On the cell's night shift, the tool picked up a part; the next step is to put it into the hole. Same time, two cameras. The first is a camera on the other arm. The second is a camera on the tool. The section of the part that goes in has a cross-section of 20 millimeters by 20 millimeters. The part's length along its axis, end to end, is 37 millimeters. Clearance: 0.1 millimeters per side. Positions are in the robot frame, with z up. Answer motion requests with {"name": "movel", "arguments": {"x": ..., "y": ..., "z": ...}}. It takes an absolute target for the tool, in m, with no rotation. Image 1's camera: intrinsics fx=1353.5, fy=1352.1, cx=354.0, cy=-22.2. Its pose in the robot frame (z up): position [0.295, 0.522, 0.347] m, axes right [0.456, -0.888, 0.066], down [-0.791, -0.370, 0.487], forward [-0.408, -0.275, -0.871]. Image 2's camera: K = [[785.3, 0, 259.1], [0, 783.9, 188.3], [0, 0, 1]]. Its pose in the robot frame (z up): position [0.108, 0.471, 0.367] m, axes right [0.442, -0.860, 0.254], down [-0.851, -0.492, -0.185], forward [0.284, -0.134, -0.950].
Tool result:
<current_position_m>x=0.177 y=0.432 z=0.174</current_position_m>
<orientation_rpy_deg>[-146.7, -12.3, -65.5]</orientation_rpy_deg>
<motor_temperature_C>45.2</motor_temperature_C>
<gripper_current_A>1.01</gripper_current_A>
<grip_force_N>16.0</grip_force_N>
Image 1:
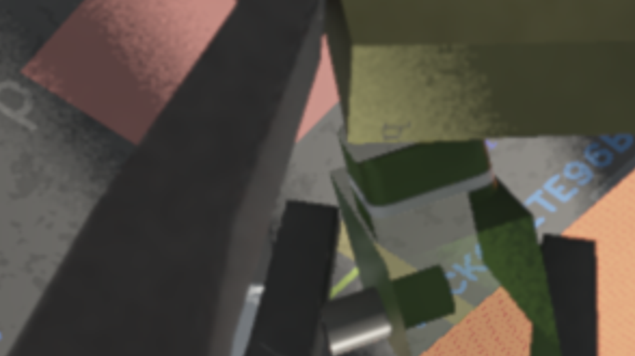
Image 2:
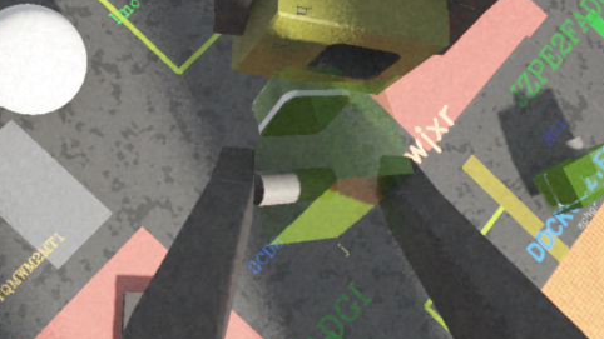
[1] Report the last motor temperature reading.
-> 45.2 C
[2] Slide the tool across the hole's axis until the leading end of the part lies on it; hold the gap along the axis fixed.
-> {"name": "movel", "arguments": {"x": 0.184, "y": 0.417, "z": 0.173}}
